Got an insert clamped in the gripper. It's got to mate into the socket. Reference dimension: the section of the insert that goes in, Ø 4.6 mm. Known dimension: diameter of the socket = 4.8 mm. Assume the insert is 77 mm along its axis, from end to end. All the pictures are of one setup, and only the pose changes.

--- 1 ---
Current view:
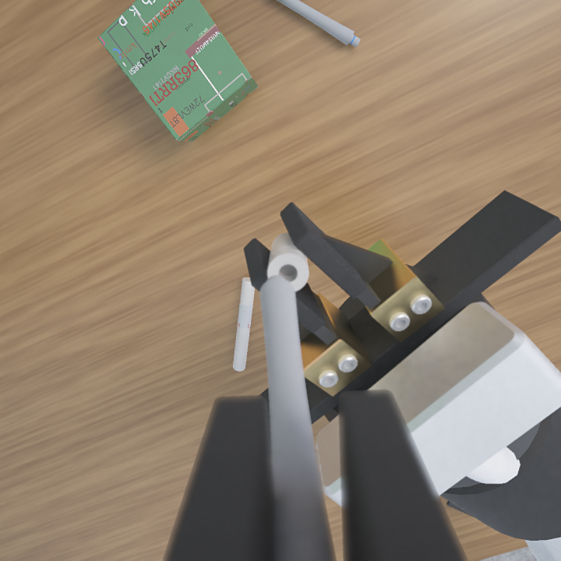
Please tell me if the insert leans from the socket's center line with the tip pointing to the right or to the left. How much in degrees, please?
4.5° left

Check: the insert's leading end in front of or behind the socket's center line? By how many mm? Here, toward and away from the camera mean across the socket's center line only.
1.1 mm in front

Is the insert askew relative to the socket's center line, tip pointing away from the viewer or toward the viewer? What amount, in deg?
7.7° toward

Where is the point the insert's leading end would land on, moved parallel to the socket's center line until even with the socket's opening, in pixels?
[277, 268]

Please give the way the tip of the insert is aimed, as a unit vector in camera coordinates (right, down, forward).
[-0.06, -0.46, 0.89]

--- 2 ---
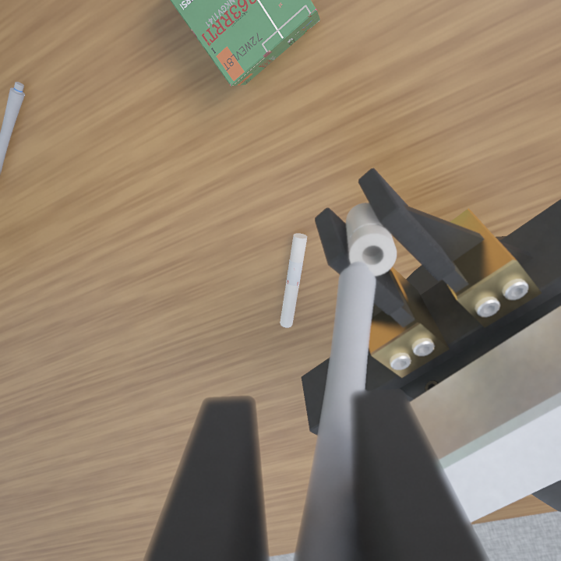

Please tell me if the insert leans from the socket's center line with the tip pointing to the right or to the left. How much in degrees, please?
6.9° right

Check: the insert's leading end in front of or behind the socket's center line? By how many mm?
1.2 mm behind

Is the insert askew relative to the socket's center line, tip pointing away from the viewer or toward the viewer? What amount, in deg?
2.3° toward

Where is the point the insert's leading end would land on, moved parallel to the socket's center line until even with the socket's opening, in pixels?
[357, 263]

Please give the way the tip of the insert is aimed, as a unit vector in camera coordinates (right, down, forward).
[0.21, -0.51, 0.83]
